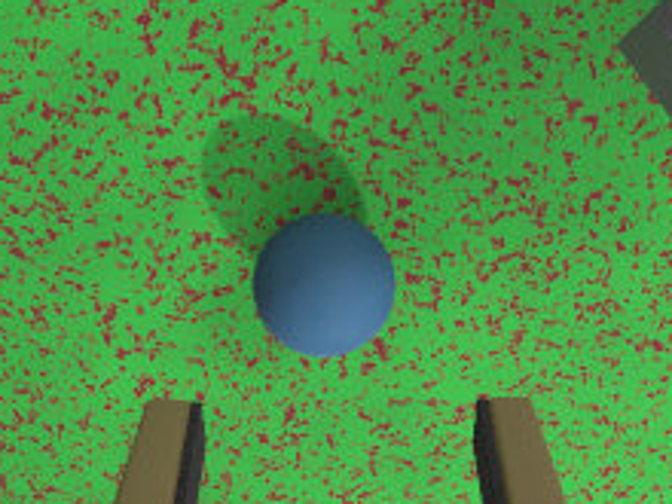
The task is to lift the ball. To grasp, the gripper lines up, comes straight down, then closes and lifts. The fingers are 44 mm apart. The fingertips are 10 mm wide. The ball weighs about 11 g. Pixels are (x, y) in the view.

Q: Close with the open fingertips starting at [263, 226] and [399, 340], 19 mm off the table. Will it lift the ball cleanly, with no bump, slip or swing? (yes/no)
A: yes
